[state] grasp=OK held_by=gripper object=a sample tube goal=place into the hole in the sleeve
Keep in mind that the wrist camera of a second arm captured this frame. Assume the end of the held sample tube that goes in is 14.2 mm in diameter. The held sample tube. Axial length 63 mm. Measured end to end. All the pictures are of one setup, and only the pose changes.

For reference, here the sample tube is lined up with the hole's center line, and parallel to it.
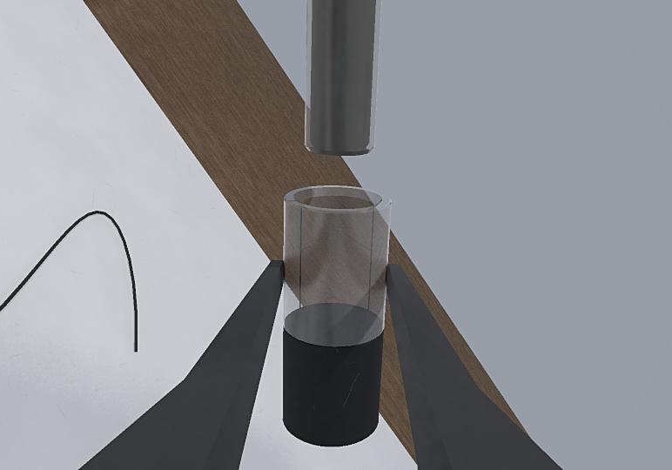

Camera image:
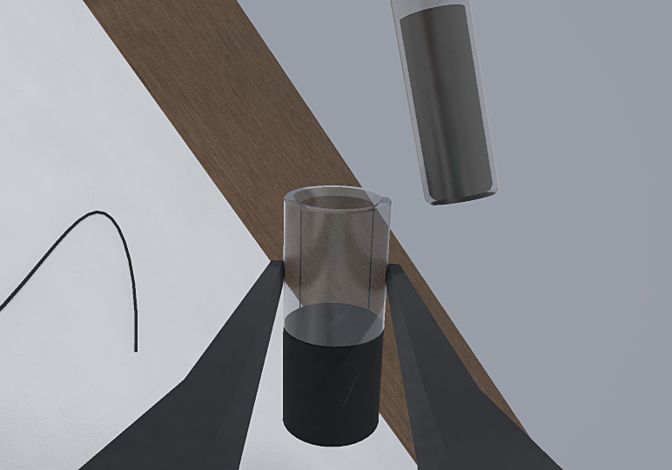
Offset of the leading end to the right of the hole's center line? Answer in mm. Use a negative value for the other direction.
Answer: 25
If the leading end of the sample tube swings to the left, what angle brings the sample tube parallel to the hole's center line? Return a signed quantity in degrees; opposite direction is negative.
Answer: 14
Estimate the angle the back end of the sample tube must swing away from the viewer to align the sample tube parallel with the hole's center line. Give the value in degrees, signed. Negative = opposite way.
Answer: -9
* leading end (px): [462, 198]
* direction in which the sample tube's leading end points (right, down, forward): [0.19, 0.97, 0.13]

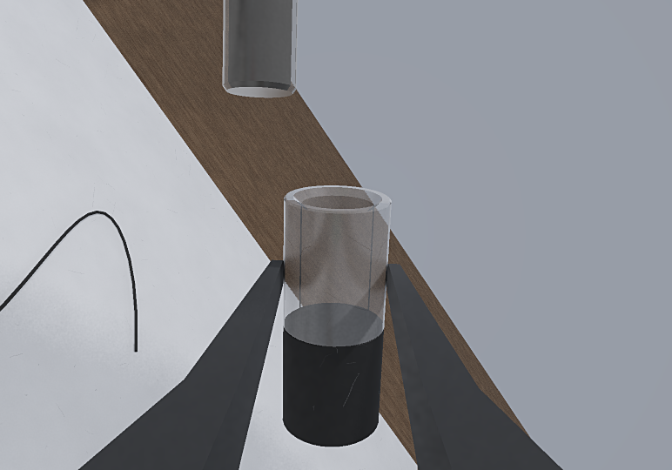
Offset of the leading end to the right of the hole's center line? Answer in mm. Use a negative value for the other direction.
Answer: -16
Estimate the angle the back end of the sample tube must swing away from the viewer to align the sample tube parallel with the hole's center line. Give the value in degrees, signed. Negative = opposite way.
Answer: -14
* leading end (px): [259, 92]
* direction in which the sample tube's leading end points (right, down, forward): [-0.02, 1.00, 0.07]

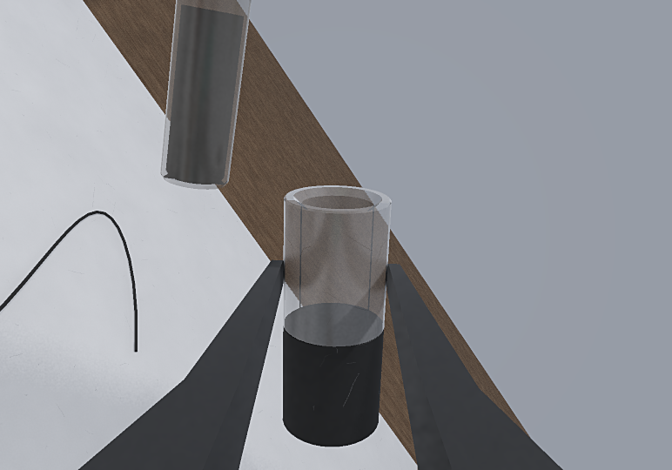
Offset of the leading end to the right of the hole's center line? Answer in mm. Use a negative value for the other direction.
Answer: -30
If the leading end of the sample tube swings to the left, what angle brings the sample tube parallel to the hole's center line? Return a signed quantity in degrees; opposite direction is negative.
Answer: -8
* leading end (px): [194, 180]
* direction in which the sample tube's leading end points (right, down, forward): [-0.18, 0.94, 0.30]

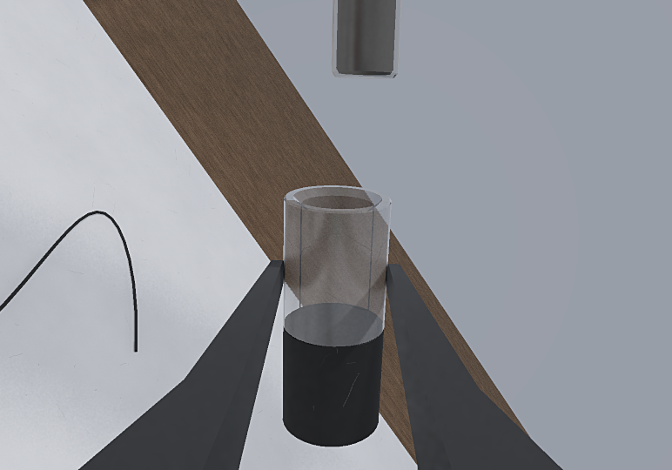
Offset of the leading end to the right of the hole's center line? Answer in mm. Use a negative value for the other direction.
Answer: 5
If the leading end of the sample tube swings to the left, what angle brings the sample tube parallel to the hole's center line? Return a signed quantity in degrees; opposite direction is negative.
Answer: 0
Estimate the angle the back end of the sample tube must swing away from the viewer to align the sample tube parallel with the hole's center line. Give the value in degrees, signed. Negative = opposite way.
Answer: -6
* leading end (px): [364, 77]
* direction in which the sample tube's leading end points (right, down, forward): [-0.03, 0.98, 0.21]

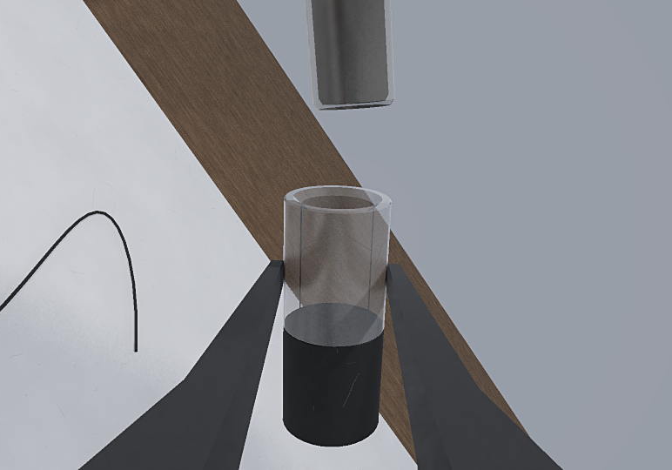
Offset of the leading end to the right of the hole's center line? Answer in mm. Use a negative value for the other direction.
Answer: 3
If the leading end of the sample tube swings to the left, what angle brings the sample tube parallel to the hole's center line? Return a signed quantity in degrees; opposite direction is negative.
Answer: 6
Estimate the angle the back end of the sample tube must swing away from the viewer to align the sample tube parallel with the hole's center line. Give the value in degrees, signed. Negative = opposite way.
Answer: -4
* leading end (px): [354, 107]
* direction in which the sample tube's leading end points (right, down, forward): [0.07, 0.97, 0.24]

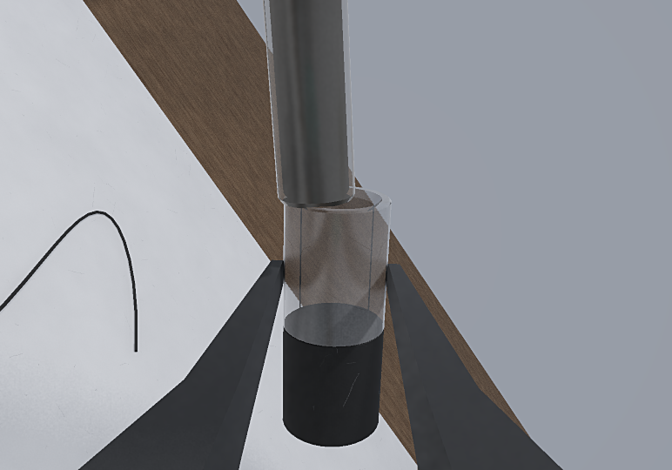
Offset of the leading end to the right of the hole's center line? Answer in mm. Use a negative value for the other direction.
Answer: -4
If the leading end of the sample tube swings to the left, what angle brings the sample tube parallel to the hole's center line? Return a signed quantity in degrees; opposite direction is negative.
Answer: 4
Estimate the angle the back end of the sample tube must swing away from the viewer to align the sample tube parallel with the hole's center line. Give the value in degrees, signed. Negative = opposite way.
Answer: 0
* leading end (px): [316, 199]
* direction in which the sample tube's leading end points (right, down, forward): [0.04, 0.95, 0.30]

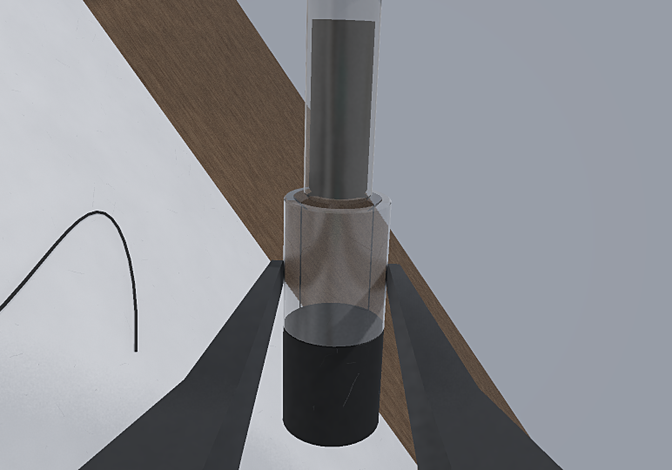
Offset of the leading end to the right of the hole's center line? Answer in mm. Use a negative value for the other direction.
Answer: 0
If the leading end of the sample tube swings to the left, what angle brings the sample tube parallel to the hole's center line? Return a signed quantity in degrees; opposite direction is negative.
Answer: 0
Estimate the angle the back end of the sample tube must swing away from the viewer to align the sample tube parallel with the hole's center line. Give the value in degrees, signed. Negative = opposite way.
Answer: 0
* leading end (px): [337, 196]
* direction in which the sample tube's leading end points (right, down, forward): [-0.03, 0.95, 0.31]
